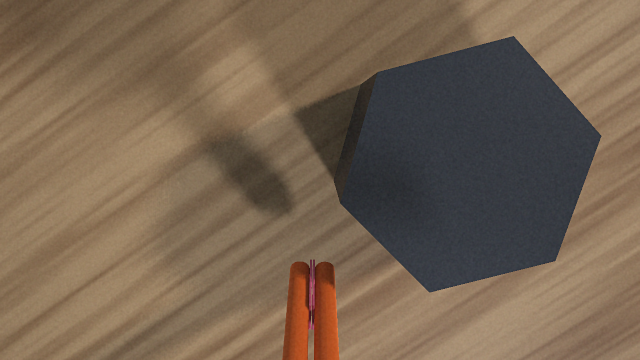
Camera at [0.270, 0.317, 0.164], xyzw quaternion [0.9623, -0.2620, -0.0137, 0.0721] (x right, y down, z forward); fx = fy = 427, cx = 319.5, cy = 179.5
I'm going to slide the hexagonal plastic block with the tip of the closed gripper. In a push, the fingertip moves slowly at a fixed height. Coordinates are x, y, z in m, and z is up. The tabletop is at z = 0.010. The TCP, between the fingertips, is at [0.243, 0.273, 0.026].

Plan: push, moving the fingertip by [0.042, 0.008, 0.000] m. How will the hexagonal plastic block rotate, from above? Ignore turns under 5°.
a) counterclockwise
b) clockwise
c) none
c
